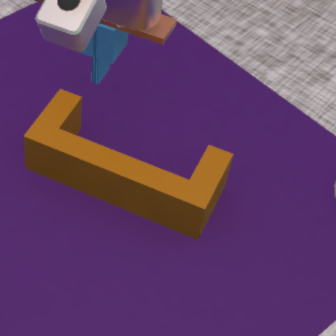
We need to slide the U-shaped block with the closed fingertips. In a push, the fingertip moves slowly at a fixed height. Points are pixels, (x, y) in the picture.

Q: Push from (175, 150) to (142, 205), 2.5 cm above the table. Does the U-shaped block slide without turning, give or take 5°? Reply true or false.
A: false
